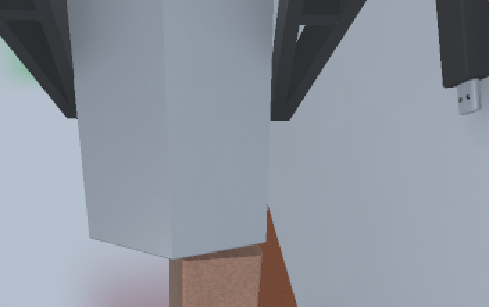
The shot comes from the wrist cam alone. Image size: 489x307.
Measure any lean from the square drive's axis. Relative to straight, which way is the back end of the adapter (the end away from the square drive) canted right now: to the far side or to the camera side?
Far side
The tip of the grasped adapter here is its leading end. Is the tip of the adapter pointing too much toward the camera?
Yes
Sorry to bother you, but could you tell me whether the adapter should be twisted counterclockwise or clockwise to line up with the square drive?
Counterclockwise
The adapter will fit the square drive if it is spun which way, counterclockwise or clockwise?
counterclockwise
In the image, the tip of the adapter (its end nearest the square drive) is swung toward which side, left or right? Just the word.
right
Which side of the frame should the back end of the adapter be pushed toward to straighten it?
Right
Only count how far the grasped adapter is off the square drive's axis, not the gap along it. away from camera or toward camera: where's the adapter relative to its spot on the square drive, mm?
toward camera, 1.1 mm
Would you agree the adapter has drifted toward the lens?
Yes
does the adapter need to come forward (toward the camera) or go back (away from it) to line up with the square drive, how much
back, 1.1 mm
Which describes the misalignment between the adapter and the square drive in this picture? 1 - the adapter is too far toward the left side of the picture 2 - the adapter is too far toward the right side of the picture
1
